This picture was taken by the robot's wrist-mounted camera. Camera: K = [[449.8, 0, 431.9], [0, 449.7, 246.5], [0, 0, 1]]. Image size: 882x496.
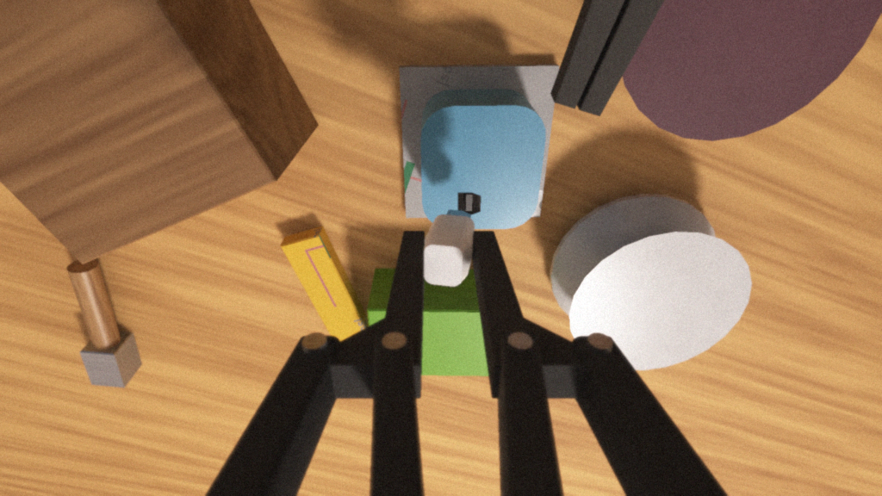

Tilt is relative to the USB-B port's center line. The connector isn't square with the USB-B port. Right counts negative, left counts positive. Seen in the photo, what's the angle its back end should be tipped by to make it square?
-10°
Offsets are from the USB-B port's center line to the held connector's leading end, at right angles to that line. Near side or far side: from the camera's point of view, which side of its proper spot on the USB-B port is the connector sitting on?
Near side
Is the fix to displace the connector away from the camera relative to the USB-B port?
Yes
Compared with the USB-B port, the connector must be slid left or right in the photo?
Right
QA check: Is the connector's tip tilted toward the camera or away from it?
The tip is tilted 8° away from the camera.
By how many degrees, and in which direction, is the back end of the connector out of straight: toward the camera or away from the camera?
8°, toward the camera
